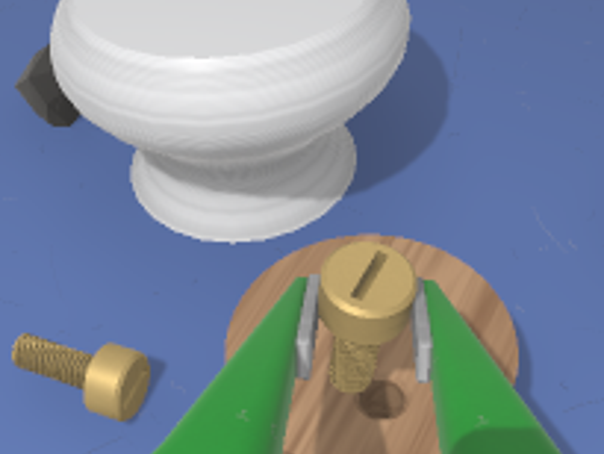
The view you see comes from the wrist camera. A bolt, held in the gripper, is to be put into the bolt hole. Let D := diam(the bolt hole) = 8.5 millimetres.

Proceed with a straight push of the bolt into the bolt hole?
No. Swing the bolt's upper end 5.9 degrees to the left, pivoting on its bottom. Shift the bolt 5.9 mm to the right and 1.5 mm toward the viewer. Then guide it straight in.
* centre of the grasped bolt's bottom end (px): (350, 375)
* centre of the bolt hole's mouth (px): (382, 396)
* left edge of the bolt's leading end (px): (329, 373)
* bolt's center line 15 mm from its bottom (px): (359, 327)
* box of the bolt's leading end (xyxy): [329, 358, 371, 393]
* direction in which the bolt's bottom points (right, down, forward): [-0.12, 0.61, 0.78]
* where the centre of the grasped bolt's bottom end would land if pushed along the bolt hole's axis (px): (350, 388)
